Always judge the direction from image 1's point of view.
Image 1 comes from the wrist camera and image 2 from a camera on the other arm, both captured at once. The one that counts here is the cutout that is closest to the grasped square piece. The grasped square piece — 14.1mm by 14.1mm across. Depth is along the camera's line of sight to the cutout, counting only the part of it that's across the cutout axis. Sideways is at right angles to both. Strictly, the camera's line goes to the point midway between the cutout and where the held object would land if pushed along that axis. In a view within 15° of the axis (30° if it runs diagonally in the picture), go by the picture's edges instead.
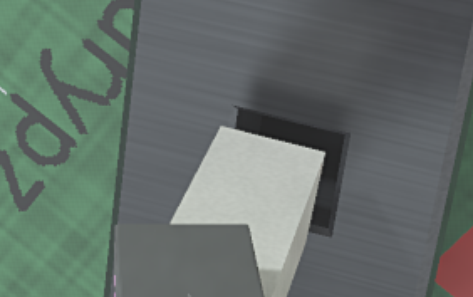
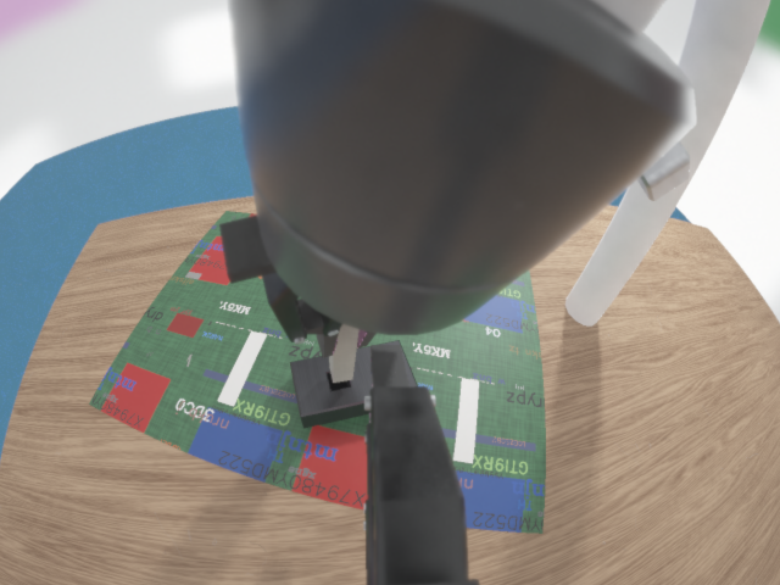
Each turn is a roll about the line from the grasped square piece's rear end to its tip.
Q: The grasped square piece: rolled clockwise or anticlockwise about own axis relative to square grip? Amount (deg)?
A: 7 deg clockwise

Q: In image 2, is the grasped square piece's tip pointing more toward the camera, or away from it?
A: Away
